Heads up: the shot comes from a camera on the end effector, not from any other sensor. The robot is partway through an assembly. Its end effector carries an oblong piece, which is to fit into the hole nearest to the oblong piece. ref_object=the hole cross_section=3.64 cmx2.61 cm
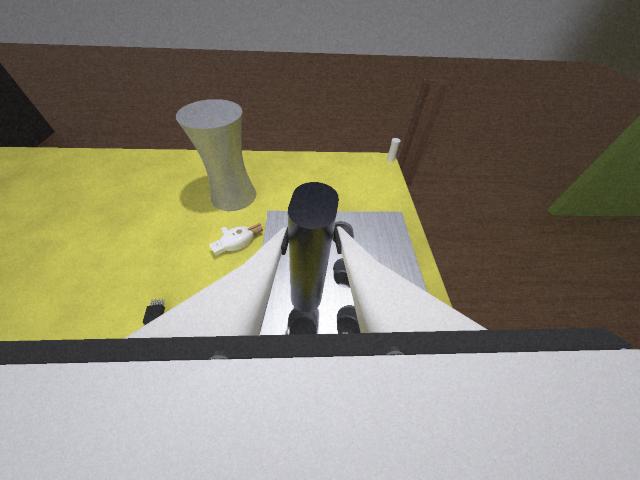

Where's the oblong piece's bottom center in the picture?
(307, 291)

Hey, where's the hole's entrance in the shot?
(302, 324)

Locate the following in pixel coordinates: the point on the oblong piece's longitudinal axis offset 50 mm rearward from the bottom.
(310, 256)

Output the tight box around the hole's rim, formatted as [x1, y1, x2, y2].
[287, 305, 317, 345]

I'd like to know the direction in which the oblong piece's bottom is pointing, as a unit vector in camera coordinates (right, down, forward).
[-0.07, 0.62, 0.78]

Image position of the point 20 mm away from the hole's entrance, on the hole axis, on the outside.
(302, 315)

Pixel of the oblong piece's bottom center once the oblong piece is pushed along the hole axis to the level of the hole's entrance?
(307, 309)

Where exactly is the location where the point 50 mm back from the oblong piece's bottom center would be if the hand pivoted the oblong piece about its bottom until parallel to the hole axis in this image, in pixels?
(307, 255)

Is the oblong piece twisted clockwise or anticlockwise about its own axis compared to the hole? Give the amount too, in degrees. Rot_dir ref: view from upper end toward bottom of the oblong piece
clockwise, 10°

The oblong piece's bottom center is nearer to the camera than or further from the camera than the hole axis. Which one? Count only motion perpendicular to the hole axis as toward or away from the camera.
further

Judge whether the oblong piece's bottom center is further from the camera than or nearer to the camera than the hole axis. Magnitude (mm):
further, 13.8 mm

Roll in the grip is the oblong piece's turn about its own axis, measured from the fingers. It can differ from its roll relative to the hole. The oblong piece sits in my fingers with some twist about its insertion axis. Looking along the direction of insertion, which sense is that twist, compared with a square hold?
Clockwise

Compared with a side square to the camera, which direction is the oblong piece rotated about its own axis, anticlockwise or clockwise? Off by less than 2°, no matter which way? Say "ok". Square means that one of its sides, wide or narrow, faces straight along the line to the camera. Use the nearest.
clockwise

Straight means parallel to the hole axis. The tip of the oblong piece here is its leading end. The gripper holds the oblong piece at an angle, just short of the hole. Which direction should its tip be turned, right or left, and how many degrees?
Right, 2 degrees

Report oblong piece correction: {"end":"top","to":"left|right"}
{"end":"top","to":"left"}

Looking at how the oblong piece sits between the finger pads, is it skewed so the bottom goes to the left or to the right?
left

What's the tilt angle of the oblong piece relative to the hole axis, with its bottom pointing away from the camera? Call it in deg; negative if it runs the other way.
1

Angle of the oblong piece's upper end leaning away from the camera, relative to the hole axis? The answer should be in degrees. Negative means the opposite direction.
-1
